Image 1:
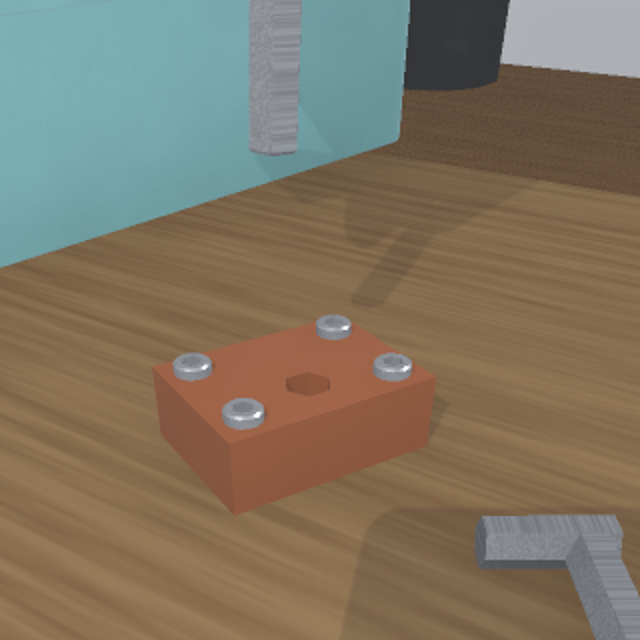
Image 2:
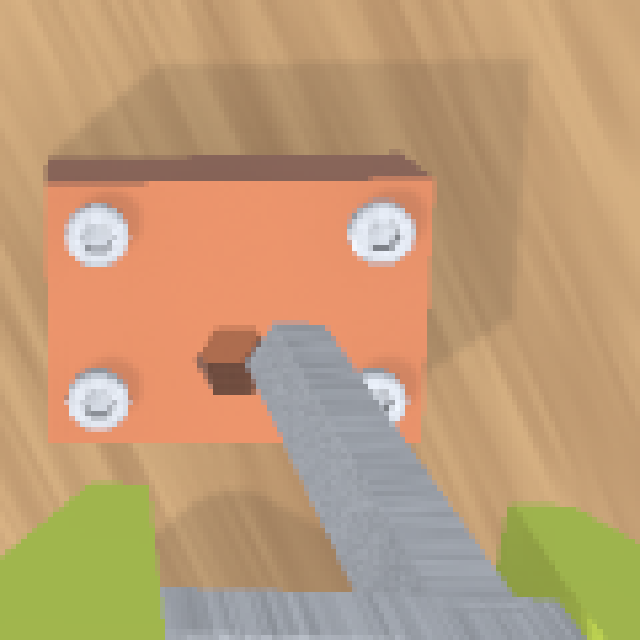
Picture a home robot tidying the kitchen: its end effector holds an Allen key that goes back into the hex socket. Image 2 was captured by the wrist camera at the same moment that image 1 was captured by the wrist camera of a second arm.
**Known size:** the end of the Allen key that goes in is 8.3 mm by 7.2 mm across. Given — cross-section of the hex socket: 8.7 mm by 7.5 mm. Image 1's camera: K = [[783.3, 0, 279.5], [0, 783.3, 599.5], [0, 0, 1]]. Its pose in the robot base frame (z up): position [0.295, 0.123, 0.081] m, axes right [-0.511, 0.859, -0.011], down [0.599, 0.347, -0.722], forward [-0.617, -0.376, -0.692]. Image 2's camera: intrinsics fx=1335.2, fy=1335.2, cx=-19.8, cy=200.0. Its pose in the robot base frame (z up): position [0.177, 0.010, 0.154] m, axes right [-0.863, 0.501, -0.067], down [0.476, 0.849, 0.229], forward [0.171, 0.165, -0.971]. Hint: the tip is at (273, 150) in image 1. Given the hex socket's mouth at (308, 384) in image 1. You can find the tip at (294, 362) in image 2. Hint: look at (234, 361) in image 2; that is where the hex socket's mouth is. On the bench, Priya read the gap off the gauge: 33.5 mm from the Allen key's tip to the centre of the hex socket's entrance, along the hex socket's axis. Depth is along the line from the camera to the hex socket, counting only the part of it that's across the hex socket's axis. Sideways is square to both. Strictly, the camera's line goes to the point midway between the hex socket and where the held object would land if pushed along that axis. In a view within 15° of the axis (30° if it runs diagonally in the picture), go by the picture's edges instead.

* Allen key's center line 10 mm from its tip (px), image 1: (274, 72)
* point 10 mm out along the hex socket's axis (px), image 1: (308, 328)
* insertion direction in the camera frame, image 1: [0.01, 0.72, 0.69]
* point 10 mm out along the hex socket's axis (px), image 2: (246, 395)
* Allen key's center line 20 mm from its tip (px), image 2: (353, 464)
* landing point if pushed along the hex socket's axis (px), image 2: (244, 254)
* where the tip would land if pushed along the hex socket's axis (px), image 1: (276, 355)
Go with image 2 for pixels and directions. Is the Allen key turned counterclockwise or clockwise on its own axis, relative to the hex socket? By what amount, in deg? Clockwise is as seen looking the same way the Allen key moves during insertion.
3° clockwise
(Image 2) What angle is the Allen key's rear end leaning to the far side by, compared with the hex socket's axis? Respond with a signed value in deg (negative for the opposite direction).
1
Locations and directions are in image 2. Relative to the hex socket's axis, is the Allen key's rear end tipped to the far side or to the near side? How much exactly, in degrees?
1° to the far side
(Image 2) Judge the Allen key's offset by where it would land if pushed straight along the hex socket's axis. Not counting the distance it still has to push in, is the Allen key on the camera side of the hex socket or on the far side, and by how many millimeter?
On the camera side, 11.0 mm.
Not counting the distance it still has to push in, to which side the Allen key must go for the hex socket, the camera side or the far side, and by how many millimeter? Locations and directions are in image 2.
To the far side, 11.0 mm.
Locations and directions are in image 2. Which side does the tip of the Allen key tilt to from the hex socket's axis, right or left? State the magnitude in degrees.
2° left
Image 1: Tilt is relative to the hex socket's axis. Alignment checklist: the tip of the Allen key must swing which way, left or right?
right
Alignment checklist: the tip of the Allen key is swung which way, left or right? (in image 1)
left
